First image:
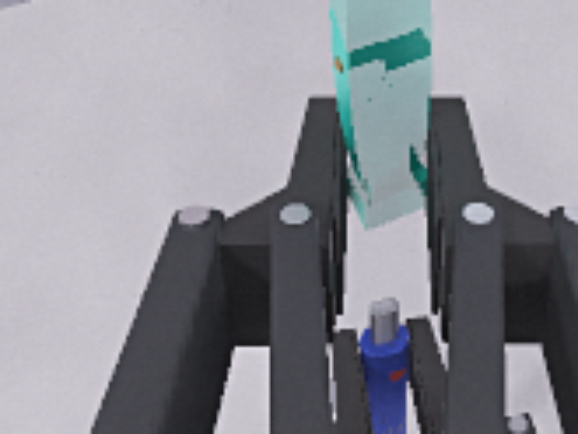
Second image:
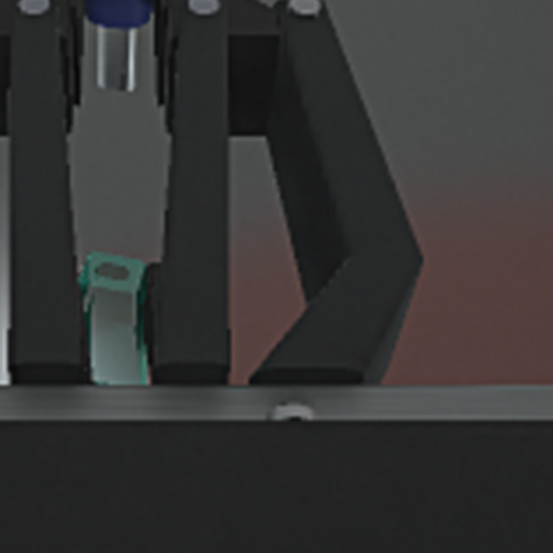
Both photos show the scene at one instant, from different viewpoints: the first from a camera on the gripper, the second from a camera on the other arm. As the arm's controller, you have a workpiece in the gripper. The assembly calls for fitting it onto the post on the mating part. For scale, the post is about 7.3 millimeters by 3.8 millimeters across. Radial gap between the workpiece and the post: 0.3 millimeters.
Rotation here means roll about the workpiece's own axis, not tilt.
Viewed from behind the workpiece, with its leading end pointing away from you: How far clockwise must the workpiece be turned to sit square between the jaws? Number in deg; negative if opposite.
24
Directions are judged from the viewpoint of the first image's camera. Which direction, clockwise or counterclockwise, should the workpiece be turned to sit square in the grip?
Clockwise
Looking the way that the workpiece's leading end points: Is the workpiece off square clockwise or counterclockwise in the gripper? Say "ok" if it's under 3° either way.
Counterclockwise
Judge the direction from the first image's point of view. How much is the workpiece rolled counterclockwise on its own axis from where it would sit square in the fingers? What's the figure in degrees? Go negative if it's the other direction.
24
